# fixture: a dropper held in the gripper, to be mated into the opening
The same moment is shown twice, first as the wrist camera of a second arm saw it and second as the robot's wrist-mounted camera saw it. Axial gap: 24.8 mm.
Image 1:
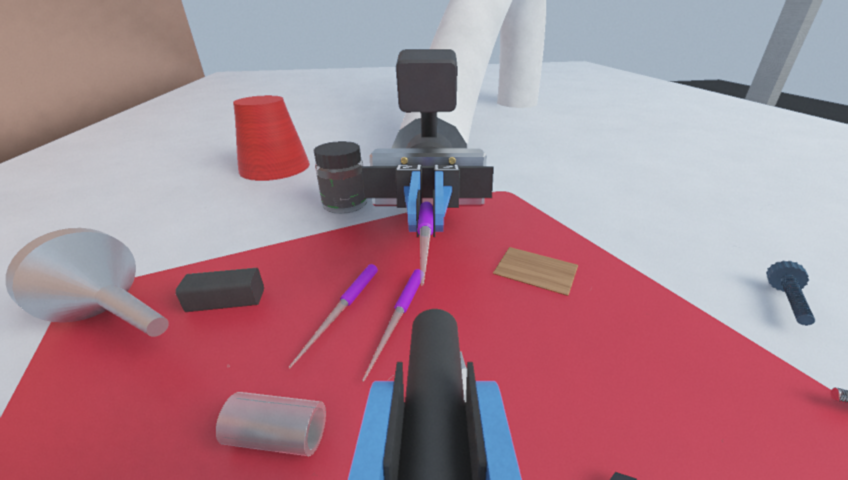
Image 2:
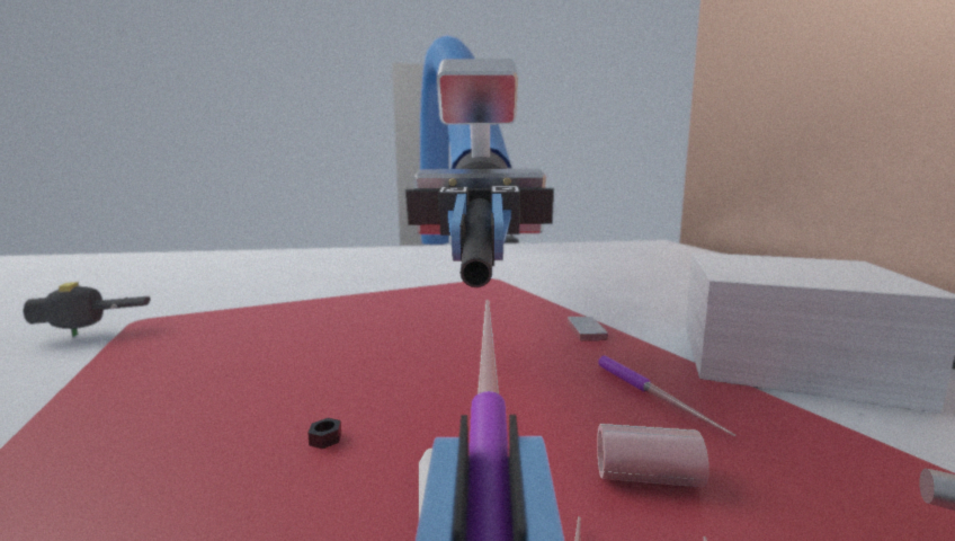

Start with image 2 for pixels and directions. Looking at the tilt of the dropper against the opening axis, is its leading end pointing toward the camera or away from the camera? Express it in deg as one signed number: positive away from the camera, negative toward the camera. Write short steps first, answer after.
If it were straight, the dropper would be seen about 26° from end-on
It's seen about 26° from end-on
Its tail end leans 26 - 26 = 0°
Answer: 0
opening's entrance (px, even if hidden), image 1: (434, 327)
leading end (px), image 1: (422, 284)
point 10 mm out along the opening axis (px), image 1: (434, 307)
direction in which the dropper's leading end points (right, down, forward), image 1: [0.00, 0.37, -0.93]
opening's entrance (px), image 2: (476, 273)
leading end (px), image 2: (487, 301)
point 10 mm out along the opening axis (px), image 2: (475, 283)
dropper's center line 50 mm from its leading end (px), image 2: (488, 398)
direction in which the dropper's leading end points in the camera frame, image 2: [-0.01, -0.36, 0.93]
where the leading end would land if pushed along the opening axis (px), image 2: (487, 273)
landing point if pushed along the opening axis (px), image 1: (419, 327)

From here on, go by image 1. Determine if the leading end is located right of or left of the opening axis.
left

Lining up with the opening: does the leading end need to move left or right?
right
